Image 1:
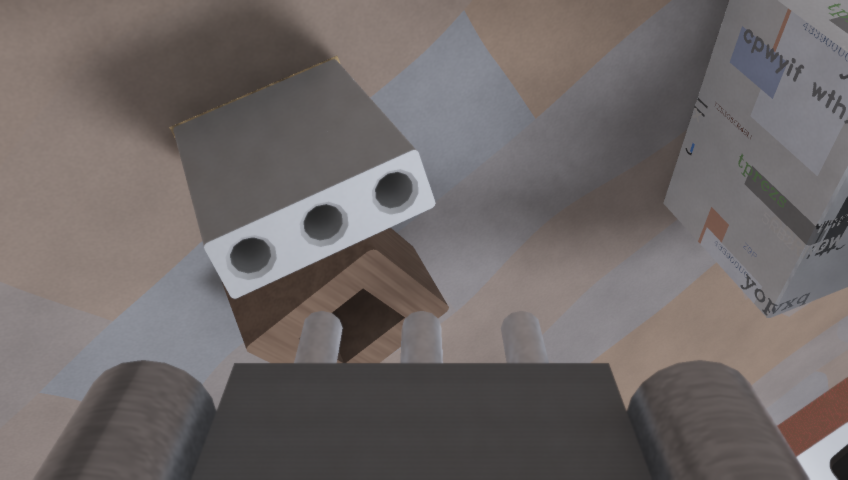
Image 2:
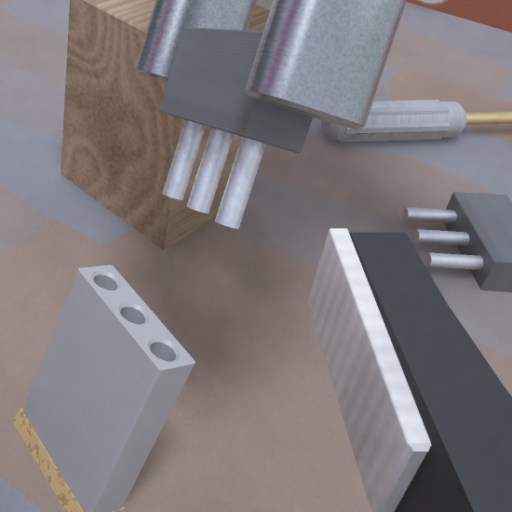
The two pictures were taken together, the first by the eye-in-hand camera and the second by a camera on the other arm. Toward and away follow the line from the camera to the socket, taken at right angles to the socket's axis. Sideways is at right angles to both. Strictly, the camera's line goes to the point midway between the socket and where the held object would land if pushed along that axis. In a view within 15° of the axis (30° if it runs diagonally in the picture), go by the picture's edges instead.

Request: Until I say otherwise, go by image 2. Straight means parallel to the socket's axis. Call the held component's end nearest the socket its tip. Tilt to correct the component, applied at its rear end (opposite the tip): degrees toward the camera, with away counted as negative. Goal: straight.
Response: 19°
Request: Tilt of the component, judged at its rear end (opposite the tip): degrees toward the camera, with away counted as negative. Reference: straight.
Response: -19°
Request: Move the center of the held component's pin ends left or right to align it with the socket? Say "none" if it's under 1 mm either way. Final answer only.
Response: Left
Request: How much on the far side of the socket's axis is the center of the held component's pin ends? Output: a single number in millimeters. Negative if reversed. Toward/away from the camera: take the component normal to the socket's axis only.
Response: -2.7
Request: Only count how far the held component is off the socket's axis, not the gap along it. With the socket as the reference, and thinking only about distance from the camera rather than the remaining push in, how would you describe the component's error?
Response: Closer to the camera than the target
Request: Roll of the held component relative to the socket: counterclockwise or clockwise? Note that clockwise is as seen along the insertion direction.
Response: Clockwise
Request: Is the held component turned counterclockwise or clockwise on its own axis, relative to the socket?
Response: Clockwise
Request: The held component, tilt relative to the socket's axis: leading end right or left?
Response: Right
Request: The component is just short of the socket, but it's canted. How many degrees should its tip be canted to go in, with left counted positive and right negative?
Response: +7°
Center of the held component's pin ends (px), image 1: (421, 327)
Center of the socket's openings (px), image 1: (324, 224)
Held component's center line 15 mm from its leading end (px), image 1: (421, 401)
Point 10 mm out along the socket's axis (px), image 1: (341, 256)
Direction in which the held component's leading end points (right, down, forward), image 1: [0.00, -0.42, 0.91]
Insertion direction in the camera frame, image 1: [-0.34, -0.46, 0.82]
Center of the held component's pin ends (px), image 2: (197, 209)
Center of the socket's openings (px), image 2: (133, 313)
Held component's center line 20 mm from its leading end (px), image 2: (226, 118)
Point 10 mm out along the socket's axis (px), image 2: (148, 279)
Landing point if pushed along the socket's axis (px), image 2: (144, 326)
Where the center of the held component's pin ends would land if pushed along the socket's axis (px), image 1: (350, 212)
